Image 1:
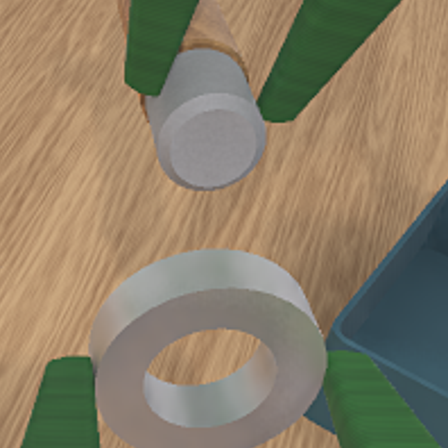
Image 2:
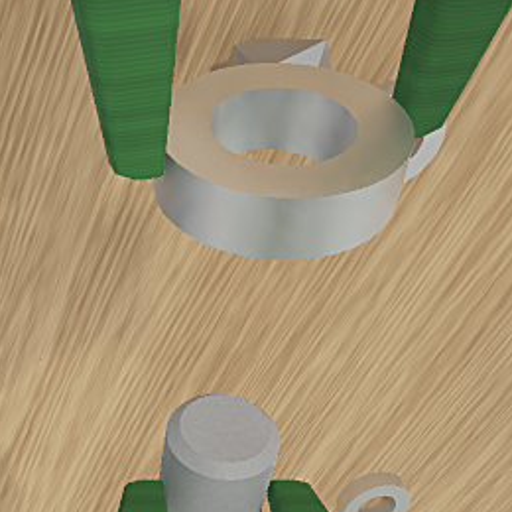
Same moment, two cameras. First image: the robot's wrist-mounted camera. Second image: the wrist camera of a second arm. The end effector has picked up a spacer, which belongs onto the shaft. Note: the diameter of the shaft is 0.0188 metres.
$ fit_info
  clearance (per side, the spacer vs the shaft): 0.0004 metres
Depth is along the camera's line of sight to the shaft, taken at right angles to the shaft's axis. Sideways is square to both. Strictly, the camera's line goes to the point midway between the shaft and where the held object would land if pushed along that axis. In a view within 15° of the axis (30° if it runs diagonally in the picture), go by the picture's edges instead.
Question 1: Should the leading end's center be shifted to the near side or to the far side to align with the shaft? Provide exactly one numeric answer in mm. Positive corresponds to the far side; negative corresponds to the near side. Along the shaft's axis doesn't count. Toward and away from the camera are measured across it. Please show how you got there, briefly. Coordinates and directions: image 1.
Image 1: leading end at [198, 338], shaft at [213, 149]
Image 2: leading end at [272, 187], shaft at [224, 427]
Let g be the gap along the axis, d the offset away from image 1's camera, and s the offset to the right in image 1
s ≈ -10.3 mm
In image 1 it looks 26.1 mm out along the axis: 0.5 g + 0.86 d + 0.05 s = 26.1
In image 2 it looks -1.0 mm across the axis (right is positive): -0.76 d - 0.65 s = -1.0
Solving: g = 35.8 mm, d = 10.1 mm
=> -10.1
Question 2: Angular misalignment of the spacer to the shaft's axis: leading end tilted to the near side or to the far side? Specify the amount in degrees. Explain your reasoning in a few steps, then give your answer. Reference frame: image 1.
If it were straight, the spacer would be seen about 40° from end-on
It's seen about 42° from end-on
Its rear end leans 42 - 40 = 2° to the far side, so its leading end points to the near side
=> Near side, 2°
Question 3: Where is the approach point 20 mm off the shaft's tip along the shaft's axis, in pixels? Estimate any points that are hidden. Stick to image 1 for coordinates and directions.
[233, 211]
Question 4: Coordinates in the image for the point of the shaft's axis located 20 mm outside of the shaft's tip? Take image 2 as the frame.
[245, 336]
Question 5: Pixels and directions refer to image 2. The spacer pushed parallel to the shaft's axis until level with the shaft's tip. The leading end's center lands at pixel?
[232, 365]
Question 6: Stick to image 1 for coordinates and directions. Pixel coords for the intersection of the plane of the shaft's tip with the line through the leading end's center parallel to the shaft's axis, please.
[169, 215]
